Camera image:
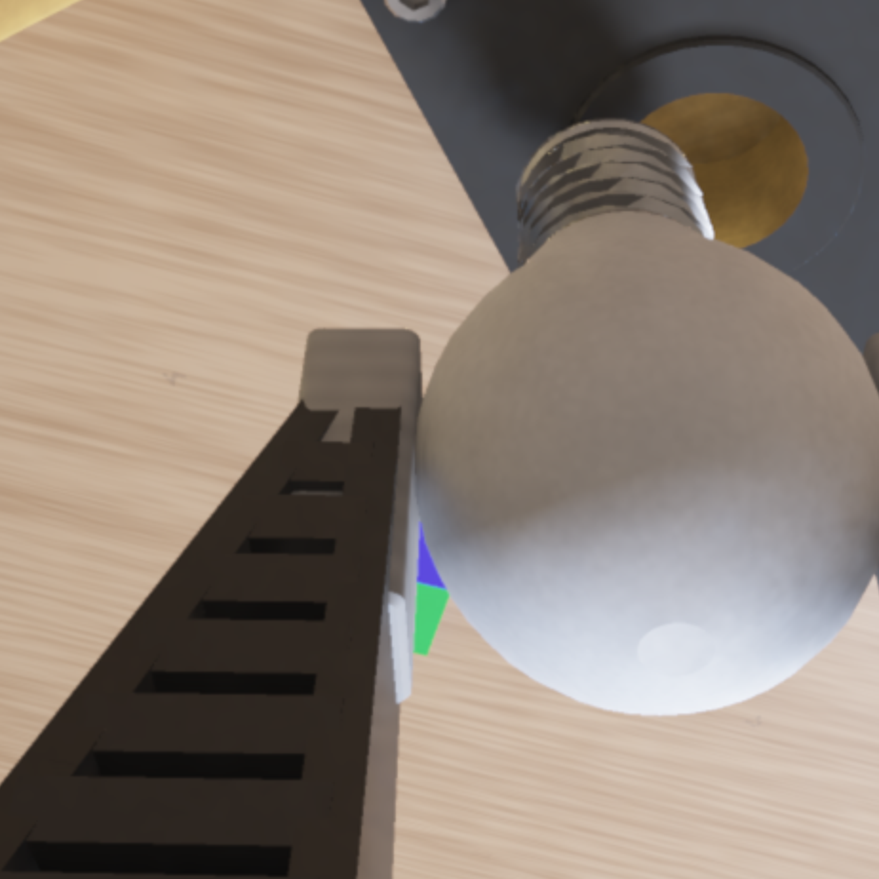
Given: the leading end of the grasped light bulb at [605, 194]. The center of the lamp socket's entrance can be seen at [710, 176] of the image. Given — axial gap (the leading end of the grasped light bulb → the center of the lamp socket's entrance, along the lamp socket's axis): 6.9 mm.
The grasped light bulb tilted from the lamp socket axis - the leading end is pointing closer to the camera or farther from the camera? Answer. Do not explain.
Farther

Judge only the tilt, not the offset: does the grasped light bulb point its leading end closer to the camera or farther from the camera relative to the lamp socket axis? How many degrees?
Farther, 2°

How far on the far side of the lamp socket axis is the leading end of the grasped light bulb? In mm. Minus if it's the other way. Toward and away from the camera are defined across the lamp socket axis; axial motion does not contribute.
-3.1

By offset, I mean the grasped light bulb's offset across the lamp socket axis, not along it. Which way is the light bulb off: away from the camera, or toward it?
toward

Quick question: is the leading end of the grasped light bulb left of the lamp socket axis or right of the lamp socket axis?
Left

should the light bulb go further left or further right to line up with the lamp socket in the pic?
further right

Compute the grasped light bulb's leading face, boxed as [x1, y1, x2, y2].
[523, 120, 689, 263]

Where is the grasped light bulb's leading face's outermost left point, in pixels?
[523, 202]

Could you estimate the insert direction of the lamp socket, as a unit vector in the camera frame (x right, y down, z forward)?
[0.10, -0.56, 0.82]

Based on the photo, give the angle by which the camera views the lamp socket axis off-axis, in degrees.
33°

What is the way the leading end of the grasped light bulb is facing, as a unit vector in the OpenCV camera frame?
[0.02, -0.52, 0.85]

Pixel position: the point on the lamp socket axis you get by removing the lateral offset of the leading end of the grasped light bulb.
[715, 216]

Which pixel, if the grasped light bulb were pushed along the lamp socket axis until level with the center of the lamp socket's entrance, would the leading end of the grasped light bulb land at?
[606, 154]

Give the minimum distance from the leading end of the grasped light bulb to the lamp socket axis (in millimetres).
10.4 mm
